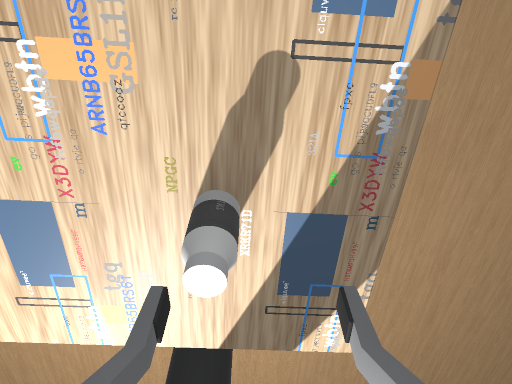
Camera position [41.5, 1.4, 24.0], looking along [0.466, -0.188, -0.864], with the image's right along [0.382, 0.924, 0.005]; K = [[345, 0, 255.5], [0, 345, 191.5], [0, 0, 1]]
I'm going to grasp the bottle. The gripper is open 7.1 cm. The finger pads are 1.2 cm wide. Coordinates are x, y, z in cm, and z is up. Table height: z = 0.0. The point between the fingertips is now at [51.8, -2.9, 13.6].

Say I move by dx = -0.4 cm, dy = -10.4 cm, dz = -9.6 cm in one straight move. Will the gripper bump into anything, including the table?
Yes
